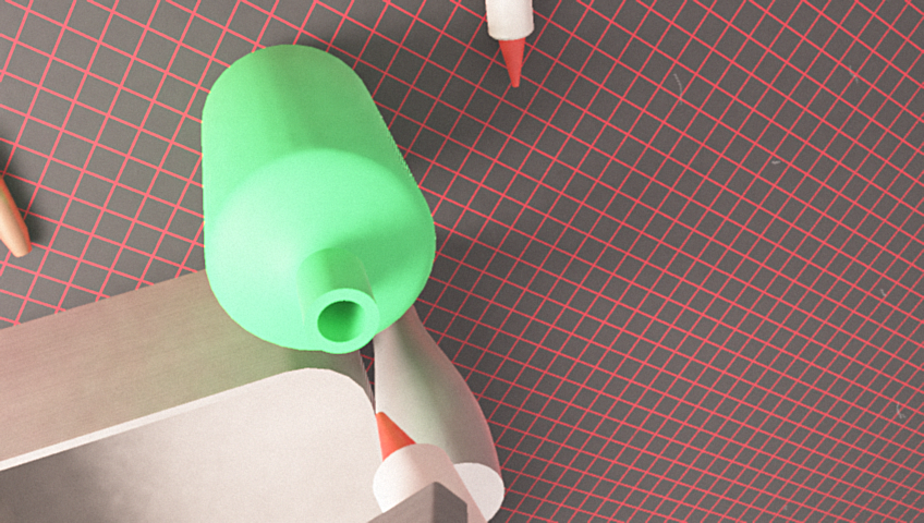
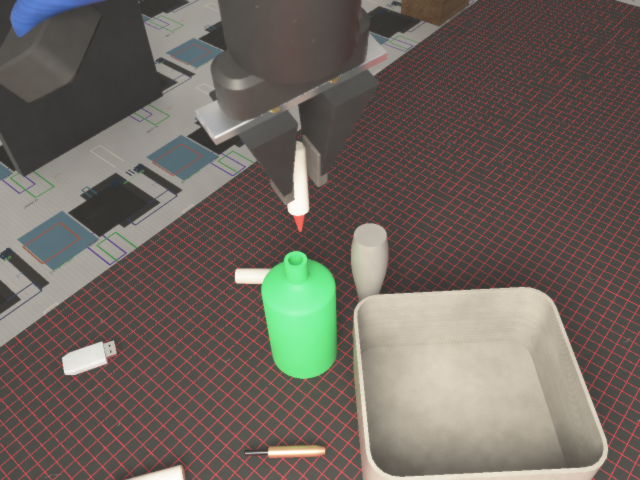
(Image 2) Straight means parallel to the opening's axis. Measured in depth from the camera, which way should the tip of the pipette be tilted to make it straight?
Away from the camera
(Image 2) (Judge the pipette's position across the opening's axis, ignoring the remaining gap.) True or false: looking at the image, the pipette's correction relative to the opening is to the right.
False
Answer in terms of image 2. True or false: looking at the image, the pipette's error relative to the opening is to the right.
True
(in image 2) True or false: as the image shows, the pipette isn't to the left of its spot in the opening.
True
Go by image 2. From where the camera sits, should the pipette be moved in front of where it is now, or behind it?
in front
